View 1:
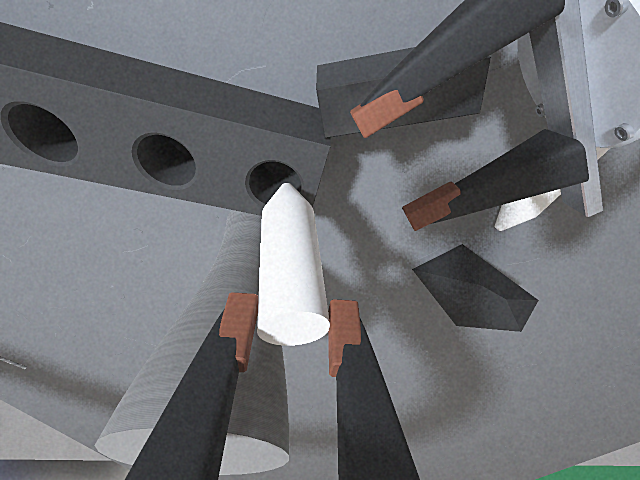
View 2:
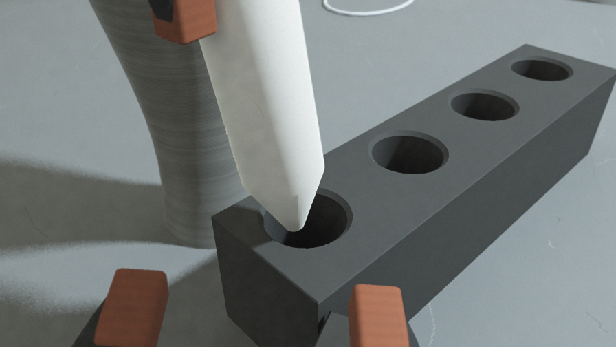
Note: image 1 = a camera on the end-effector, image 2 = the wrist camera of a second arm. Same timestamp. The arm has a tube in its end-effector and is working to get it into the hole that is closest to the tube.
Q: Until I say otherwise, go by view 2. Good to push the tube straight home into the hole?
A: No. Swing the tube's back end 7.8° right and 2.6° to the far side, pivoting on its tip. Move the tube 3.2 mm right and 4.8 mm to the far side. Then push it straight in.

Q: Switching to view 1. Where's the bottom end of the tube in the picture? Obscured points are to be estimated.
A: (286, 187)

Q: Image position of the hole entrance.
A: (274, 187)

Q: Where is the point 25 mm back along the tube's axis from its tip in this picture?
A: (288, 223)

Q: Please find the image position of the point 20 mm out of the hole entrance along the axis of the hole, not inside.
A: (269, 212)

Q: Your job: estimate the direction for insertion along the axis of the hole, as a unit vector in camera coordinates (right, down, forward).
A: [0.00, -0.66, 0.75]

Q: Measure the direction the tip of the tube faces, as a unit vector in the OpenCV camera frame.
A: [-0.11, -0.72, 0.68]

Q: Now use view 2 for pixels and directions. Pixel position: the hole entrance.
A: (305, 214)

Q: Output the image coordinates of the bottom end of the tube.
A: (294, 224)

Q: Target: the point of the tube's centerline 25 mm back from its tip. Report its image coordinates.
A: (279, 155)

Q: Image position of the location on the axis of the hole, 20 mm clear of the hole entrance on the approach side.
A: (304, 159)

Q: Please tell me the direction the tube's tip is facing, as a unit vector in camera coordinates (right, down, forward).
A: [0.15, 0.77, 0.62]

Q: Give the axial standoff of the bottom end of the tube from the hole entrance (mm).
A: 0.5

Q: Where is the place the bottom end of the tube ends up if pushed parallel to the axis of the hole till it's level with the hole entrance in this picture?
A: (294, 226)

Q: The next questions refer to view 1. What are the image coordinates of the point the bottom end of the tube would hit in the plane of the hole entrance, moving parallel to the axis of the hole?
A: (287, 187)
